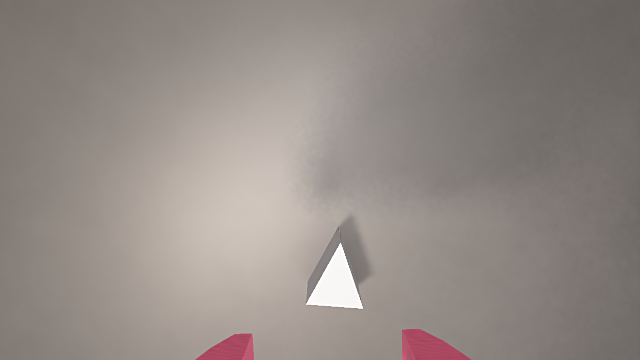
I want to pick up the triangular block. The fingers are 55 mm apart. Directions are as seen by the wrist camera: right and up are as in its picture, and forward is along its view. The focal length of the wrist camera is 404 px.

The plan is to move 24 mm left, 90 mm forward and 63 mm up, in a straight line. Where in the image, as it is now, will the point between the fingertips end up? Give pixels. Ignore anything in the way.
[284, 175]

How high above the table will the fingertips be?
7 mm

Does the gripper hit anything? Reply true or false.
false
